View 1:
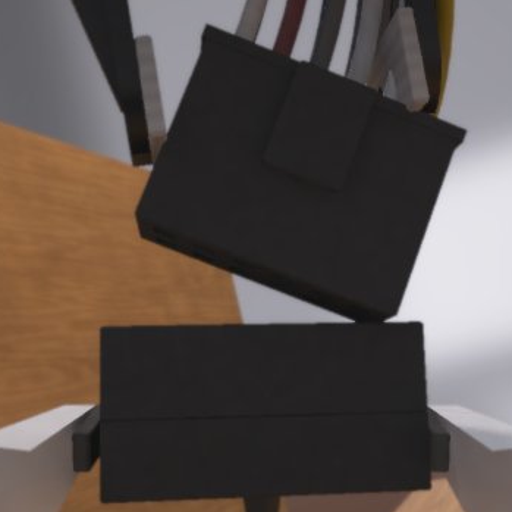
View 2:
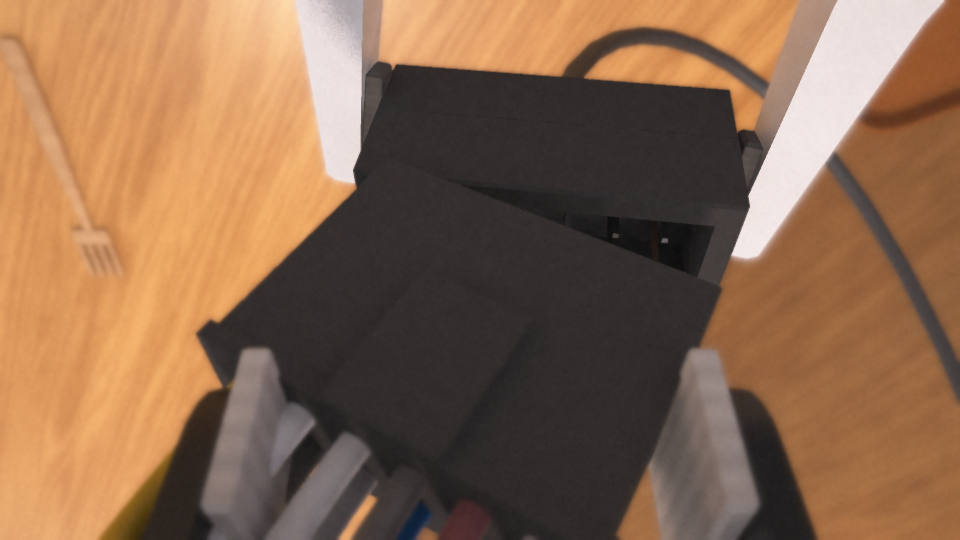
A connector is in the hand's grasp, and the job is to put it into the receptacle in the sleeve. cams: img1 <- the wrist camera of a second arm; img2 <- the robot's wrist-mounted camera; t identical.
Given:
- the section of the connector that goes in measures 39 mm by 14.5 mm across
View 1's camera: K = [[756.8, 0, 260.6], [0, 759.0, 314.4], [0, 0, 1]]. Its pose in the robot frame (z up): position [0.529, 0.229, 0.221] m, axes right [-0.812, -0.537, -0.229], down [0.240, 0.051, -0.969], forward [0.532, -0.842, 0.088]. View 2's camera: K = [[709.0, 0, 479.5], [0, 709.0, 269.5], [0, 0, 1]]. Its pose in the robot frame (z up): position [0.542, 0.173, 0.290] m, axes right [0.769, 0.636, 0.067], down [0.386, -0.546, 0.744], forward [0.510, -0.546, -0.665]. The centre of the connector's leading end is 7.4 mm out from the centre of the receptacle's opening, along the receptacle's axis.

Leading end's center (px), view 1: [260, 275]
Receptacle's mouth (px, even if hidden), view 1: [257, 329]
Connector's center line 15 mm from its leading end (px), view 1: [295, 183]
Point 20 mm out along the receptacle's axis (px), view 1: [254, 203]
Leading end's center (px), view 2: [538, 261]
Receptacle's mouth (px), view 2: [540, 253]
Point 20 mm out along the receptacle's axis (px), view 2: [525, 387]
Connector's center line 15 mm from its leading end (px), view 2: [470, 357]
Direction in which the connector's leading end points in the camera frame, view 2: [0.50, -0.65, 0.57]
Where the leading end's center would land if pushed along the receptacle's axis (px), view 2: [543, 216]
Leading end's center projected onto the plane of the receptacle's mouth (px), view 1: [262, 325]

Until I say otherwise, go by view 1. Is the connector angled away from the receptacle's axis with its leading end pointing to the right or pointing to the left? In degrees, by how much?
22 degrees left

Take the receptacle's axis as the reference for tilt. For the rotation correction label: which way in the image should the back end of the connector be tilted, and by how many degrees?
Left, 22°

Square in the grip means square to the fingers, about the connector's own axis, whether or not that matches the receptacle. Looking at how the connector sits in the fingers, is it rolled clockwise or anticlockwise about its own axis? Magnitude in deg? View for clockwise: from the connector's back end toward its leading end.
0 degrees

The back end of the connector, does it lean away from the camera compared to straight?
Yes

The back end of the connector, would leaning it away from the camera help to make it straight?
No

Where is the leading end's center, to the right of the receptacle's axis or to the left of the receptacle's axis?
Right

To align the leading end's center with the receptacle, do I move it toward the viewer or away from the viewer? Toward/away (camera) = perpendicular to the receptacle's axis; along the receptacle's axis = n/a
Away

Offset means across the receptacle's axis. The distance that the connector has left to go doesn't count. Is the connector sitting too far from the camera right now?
No

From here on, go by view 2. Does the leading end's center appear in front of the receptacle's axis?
Yes
